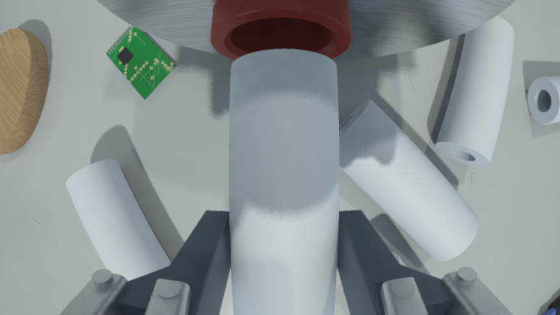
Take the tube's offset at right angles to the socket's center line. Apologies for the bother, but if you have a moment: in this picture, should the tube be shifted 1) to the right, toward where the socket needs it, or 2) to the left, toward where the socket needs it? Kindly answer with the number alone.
2
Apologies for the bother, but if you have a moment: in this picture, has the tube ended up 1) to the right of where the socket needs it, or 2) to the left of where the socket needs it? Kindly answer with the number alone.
1
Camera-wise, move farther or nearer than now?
Farther
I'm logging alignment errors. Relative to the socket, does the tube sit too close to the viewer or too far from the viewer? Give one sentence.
It sits too close to the viewer.
